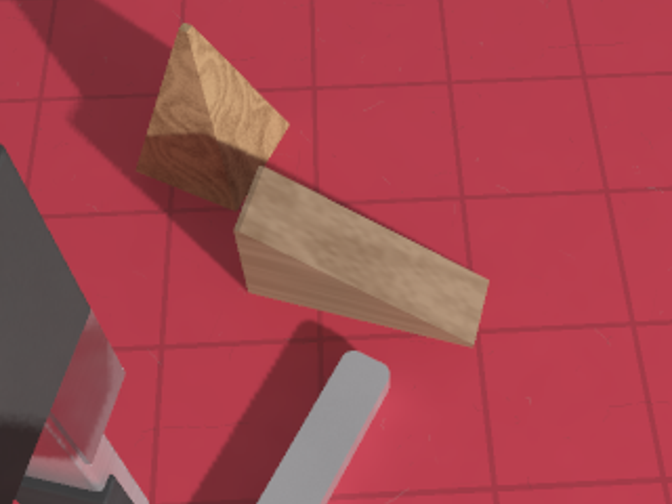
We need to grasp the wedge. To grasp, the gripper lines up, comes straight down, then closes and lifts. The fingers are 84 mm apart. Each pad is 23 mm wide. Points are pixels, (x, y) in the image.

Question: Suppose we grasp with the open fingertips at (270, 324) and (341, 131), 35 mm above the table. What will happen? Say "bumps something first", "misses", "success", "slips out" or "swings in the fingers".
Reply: success
